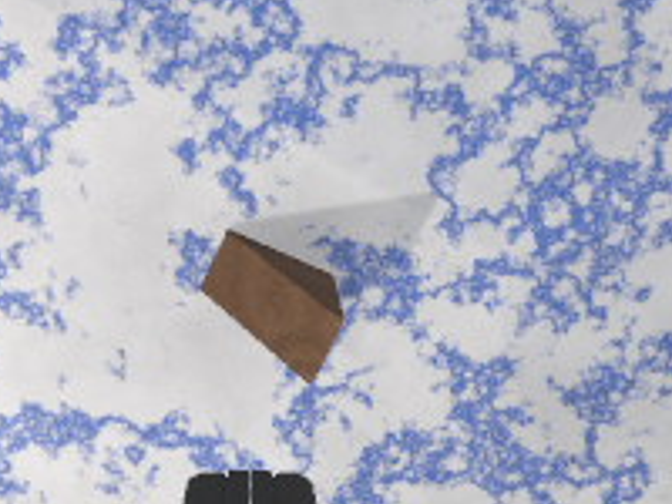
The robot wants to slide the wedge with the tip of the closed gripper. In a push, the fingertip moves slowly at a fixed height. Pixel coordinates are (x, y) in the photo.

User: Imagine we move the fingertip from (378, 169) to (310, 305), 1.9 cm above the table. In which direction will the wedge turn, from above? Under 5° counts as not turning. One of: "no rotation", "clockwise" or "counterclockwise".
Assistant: clockwise
